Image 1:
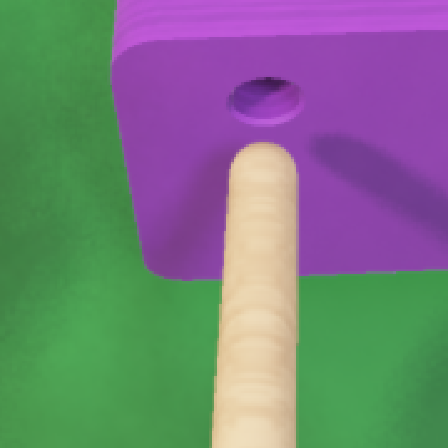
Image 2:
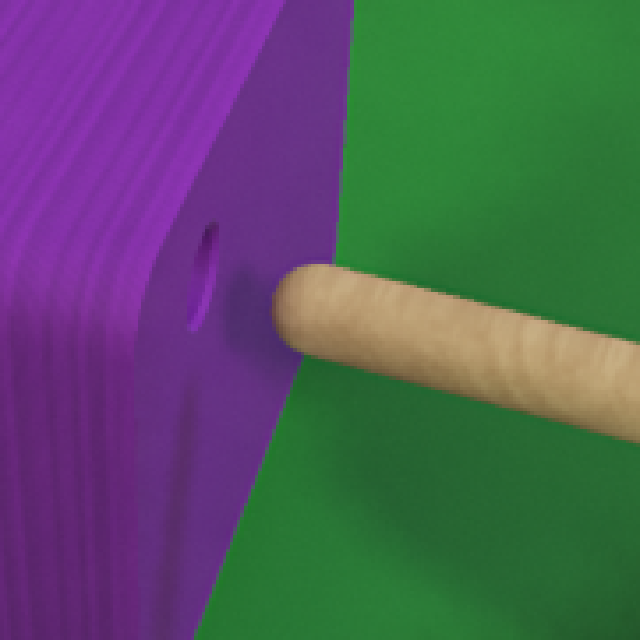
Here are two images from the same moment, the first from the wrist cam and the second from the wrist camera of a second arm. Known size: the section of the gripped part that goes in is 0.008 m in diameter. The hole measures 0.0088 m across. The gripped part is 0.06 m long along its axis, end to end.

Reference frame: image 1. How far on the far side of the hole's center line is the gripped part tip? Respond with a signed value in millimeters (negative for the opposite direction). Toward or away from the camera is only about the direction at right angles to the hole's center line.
0.4

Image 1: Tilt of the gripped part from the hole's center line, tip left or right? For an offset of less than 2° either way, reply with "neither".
right

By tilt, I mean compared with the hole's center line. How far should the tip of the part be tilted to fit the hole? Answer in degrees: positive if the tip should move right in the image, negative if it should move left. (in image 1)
-5°

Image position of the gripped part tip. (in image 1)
[264, 148]

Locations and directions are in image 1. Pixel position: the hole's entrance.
[266, 102]

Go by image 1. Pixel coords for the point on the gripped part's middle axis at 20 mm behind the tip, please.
[258, 310]

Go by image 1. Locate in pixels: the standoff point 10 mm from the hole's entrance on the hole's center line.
[270, 170]

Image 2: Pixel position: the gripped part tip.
[274, 298]

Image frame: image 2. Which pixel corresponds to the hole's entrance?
[203, 276]

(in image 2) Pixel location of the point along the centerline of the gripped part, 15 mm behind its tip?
[441, 342]

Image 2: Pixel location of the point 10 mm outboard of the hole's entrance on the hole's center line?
[315, 298]

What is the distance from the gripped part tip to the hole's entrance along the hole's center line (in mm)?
6.5

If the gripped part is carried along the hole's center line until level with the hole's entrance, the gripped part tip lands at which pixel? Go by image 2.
[201, 284]

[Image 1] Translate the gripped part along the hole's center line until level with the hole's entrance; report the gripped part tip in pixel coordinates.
[261, 104]
